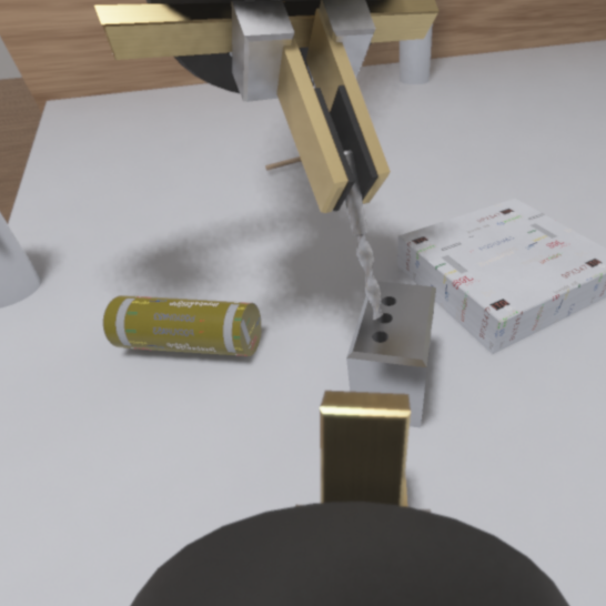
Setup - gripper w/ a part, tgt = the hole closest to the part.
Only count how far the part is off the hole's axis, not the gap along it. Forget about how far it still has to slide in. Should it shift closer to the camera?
No
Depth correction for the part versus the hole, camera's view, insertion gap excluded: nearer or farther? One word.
farther
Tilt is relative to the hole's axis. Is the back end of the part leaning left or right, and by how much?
Left, 10°
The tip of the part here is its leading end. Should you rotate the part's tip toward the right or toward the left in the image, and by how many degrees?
Toward the left, 10°
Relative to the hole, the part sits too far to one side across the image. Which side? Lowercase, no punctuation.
left
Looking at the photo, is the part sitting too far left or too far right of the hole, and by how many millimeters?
Too far left, 3 mm
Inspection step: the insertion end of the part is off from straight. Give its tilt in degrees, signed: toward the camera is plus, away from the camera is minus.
16°
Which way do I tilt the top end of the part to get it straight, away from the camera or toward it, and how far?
Toward the camera, 16 degrees
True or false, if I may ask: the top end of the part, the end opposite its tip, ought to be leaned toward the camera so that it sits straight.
True
